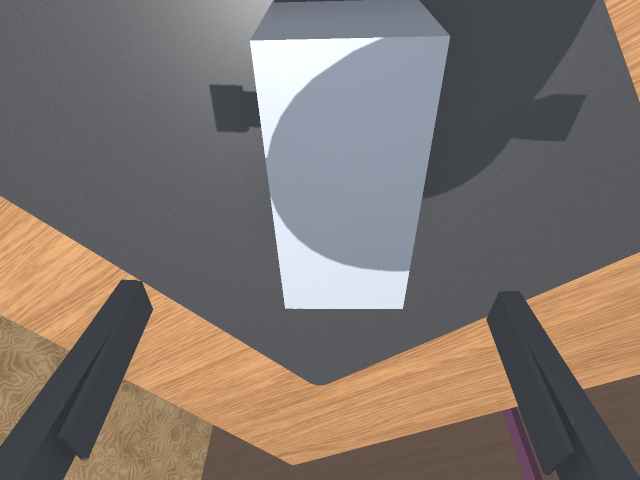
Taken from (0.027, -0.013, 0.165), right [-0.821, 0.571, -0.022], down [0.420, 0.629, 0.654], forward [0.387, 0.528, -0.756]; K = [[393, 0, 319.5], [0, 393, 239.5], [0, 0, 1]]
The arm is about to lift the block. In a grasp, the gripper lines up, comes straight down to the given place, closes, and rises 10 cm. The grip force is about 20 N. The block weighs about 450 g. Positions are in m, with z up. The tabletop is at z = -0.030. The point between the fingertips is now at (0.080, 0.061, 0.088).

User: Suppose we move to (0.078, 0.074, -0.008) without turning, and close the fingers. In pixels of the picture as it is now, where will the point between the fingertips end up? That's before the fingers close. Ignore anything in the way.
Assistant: (341, 165)

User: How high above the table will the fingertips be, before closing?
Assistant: 0.022 m

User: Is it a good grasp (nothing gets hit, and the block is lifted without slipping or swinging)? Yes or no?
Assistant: Yes

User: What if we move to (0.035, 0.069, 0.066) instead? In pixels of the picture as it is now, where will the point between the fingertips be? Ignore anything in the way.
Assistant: (457, 206)

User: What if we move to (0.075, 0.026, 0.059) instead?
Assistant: (269, 157)

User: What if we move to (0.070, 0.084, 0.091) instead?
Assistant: (388, 335)

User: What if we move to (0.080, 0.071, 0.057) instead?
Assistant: (336, 251)

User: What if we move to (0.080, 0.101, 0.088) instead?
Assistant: (385, 362)

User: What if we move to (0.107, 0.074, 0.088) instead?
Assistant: (278, 349)

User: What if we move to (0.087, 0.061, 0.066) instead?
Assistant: (304, 260)

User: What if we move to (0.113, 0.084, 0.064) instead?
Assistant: (288, 314)
